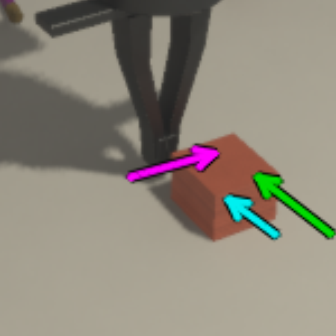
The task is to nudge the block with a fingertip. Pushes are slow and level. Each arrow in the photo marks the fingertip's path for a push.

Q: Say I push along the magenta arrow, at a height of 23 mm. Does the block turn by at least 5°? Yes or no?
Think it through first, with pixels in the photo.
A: The push goes from (131, 176) to (214, 153).
In the photo, it goes mostly right.
The center of mass is at (223, 186). Projected to the push's height, it's at (224, 172).
The push's line passes above the center of mass.
Pushing right, above the center of mass, turns it clockwise.
Answer: Yes
